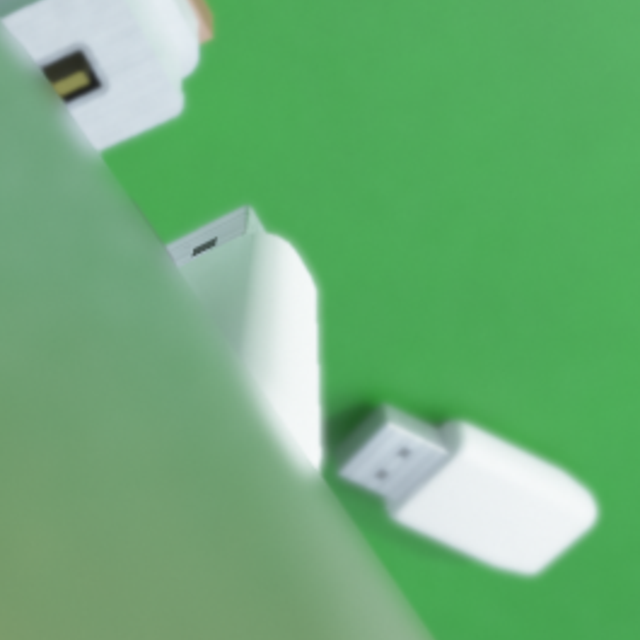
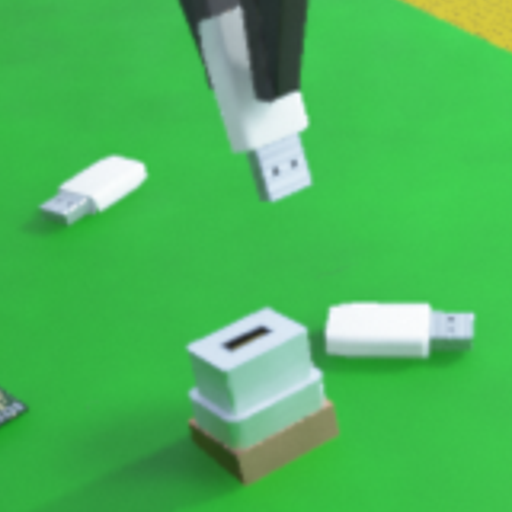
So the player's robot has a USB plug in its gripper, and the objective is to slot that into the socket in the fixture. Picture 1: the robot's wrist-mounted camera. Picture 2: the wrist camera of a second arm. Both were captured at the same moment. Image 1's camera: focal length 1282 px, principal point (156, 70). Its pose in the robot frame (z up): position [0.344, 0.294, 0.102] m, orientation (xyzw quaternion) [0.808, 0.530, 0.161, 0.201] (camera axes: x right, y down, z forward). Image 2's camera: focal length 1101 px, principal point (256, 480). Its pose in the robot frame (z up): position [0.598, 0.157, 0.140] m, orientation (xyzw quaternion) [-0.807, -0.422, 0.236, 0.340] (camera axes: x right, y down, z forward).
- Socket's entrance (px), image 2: (246, 338)
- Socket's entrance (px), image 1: (38, 92)
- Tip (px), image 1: (194, 262)
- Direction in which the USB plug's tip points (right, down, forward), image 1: [0.11, -0.20, 0.97]
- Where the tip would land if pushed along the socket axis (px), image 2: (305, 322)

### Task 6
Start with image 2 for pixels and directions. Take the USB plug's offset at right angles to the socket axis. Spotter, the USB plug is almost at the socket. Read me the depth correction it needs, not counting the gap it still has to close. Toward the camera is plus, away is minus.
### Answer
+2.8 mm

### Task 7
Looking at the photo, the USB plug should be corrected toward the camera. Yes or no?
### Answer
Yes
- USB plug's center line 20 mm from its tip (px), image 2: (260, 103)
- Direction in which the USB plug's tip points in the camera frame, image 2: [0.29, 0.87, 0.39]
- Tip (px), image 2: (286, 193)

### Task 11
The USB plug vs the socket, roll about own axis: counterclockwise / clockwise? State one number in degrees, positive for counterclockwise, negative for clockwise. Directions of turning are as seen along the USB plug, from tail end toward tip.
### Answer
4
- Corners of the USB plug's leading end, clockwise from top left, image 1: (112, 272), (249, 201), (278, 252), (141, 321)
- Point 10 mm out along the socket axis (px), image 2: (240, 301)

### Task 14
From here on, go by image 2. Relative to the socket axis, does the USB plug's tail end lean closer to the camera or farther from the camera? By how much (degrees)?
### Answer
12° farther

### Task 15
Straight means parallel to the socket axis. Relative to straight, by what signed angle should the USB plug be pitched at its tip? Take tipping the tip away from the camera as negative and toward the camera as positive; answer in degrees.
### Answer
-12°
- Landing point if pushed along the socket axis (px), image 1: (185, 79)
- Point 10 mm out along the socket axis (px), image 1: (29, 138)
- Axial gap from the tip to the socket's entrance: 33.1 mm

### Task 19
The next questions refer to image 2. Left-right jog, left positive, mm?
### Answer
14.5 mm

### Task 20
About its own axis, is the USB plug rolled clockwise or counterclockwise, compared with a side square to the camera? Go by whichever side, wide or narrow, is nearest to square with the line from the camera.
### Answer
Counterclockwise

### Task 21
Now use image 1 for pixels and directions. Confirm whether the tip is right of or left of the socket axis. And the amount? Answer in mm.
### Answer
14.5 mm right
